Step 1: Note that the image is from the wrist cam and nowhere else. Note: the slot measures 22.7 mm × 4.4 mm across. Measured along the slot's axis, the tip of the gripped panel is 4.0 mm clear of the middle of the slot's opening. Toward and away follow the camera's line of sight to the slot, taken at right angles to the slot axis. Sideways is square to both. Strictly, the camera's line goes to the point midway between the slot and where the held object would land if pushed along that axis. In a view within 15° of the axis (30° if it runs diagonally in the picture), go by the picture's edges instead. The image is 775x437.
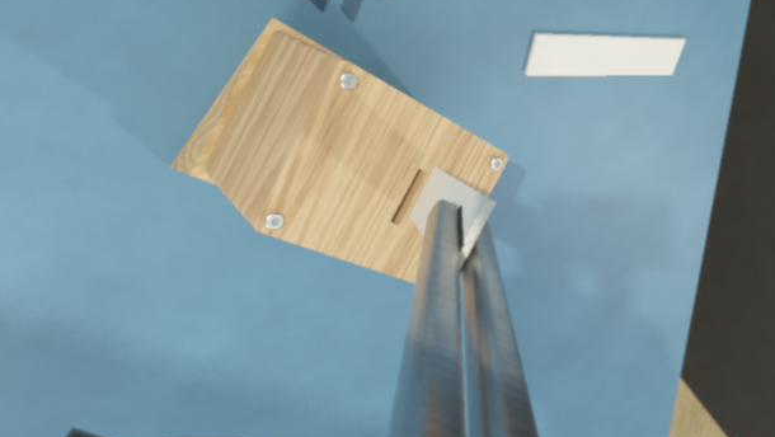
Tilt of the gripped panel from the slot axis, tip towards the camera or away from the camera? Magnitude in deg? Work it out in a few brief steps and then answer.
If it were straight, the gripped panel would be seen about 37° from end-on
It's seen about 10° from end-on
Its tail end leans 37 - 10 = 27° towards the camera, so its tip points away from the camera
=> Away, 27°

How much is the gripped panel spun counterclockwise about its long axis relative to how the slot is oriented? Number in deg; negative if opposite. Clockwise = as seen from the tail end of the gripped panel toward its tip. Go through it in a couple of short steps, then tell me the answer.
Across its tip, its midline runs from (412, 216) to (437, 167)
Matched to the slot, that would run from (412, 216) to (437, 167)
So it's rolled about 0°
=> 0

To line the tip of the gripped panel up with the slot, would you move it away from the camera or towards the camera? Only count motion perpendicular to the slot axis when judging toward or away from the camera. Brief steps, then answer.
Tip at (424, 191), slot at (408, 197)
Gap along the axis ≈ 4.0 mm
Pushed straight in, it lands at (419, 188)
Its miss has a component of 3.9 px away from the camera
Scale that way ≈ 2.13 px/mm
Offset = 3.9 / 2.13 = 1.8 mm
=> Towards
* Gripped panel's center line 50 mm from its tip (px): (444, 211)
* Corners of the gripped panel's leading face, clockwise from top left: (434, 166), (440, 169), (414, 217), (409, 214)
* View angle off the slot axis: 37°
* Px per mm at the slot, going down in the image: 2.7
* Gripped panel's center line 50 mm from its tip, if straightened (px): (504, 243)
